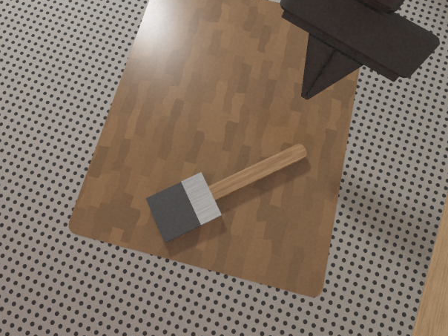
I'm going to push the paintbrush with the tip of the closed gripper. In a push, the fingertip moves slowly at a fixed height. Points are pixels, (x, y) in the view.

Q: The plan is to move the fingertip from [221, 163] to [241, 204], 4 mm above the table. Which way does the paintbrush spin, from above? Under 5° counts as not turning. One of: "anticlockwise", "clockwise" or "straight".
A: clockwise
